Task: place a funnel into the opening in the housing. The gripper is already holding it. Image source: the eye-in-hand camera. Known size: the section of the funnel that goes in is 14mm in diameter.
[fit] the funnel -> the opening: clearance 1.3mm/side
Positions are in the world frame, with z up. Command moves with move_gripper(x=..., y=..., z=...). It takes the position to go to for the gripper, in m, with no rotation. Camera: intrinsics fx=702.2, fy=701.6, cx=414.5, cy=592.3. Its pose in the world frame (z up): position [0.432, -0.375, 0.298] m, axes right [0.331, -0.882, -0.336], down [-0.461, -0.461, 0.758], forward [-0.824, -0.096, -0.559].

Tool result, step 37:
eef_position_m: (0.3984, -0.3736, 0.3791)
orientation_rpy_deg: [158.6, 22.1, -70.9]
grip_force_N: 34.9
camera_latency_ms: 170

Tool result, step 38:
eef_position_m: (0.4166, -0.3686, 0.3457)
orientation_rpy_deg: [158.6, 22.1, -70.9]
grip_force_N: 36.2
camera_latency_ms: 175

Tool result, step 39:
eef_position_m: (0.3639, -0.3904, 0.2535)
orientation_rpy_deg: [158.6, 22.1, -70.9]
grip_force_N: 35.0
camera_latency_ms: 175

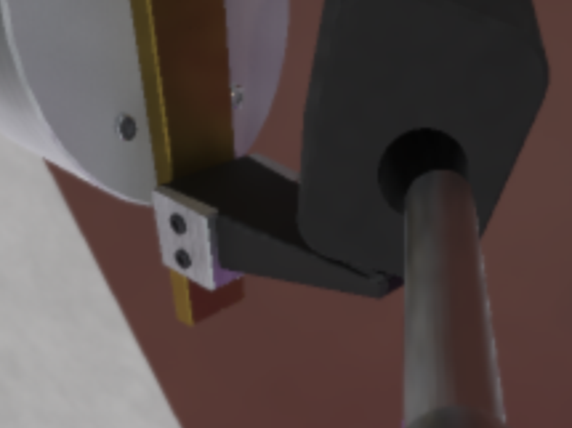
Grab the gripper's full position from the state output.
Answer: (0.3639, -0.3904, 0.2535)
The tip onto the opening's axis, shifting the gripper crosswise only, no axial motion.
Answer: move_gripper(x=0.3583, y=-0.3905, z=0.2535)
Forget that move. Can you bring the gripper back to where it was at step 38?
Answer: move_gripper(x=0.4166, y=-0.3686, z=0.3457)
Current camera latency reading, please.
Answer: 175 ms
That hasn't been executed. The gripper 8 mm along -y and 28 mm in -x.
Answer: move_gripper(x=0.3359, y=-0.3984, z=0.2535)
